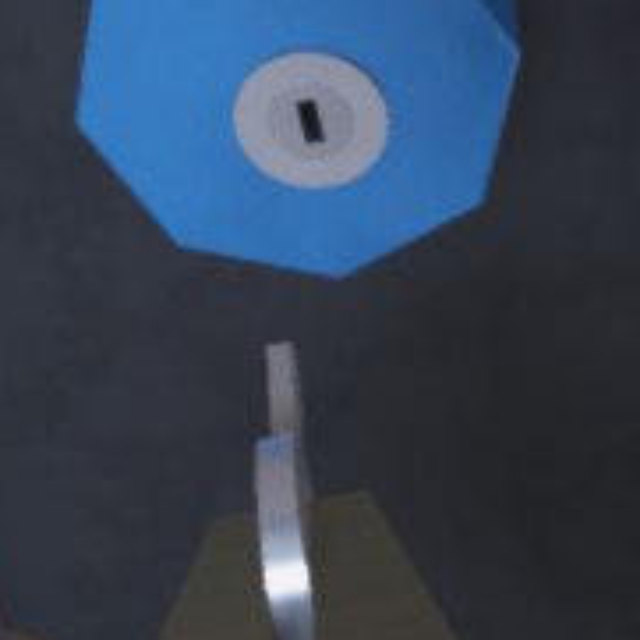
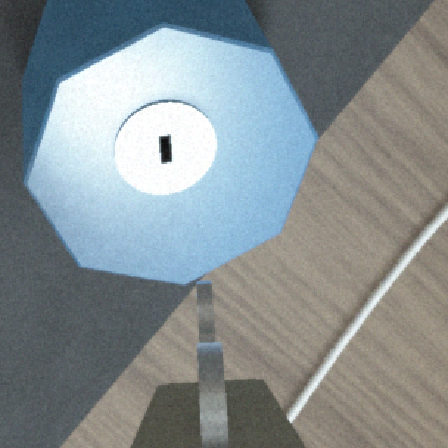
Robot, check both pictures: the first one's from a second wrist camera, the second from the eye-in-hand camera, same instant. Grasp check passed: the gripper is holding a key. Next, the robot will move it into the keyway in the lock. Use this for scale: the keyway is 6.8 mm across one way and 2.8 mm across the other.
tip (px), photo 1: (283, 350)
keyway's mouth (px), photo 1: (310, 121)
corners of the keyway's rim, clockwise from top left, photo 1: (295, 101), (315, 98), (325, 140), (306, 143)
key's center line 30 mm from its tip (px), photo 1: (297, 572)
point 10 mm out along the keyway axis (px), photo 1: (305, 163)
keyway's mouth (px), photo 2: (165, 149)
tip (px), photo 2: (203, 285)
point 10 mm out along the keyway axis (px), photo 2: (173, 175)
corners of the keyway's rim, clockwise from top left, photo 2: (157, 135), (171, 133), (173, 162), (160, 164)
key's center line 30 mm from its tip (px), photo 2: (213, 433)
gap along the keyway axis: 44.7 mm
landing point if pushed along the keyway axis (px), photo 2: (165, 146)
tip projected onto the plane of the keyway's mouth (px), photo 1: (312, 125)
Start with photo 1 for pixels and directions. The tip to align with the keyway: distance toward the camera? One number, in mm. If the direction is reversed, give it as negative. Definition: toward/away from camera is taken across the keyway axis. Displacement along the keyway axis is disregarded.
0.5
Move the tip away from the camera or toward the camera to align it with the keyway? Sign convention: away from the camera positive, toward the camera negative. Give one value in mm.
-0.5
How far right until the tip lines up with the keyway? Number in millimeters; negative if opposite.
-0.3
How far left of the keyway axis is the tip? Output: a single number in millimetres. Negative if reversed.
-0.3
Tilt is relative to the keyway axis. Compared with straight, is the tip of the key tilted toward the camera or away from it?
The tip is tilted 3° away from the camera.
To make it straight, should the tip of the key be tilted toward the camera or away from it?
The tip should be tilted 3° toward the camera.
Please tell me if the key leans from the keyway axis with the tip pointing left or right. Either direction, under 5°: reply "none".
left
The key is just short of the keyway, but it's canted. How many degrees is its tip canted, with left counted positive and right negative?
+7°
